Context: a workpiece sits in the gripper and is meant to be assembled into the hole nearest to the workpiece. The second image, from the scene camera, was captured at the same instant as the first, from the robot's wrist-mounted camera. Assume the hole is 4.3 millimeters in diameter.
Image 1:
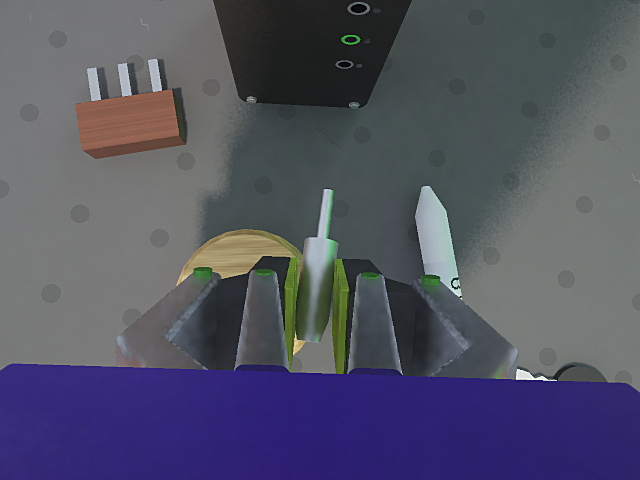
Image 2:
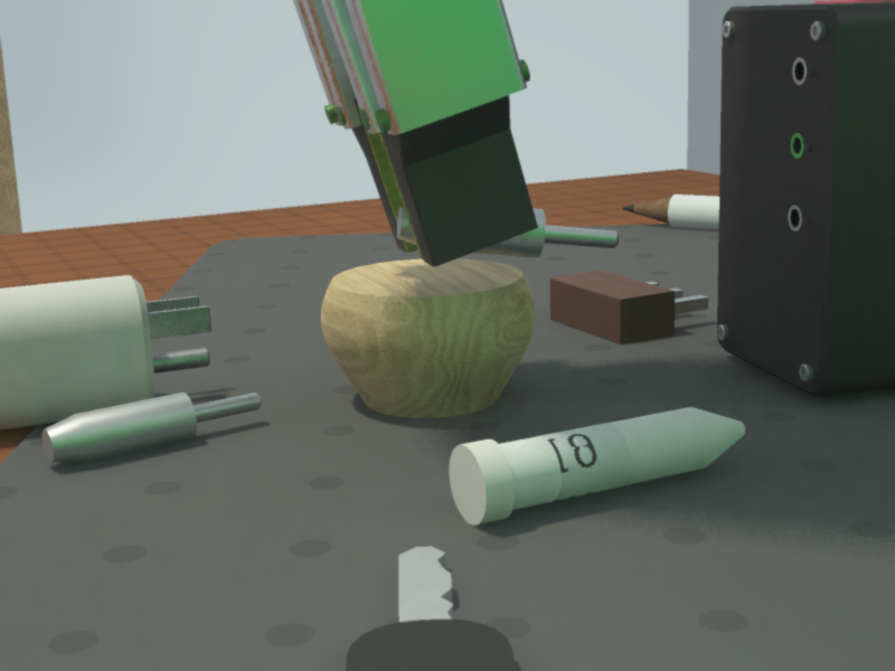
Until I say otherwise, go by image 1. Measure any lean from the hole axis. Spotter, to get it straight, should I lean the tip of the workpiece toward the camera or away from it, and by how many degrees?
Toward the camera, 8.5°
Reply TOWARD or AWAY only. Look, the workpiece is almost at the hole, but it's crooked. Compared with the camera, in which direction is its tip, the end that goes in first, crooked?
AWAY
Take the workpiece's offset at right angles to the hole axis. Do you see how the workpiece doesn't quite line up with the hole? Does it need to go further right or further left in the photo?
It needs to go further right.
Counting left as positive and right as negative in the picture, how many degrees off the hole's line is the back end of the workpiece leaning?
5.5°
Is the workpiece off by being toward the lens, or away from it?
Away from the lens, 2.1 mm.
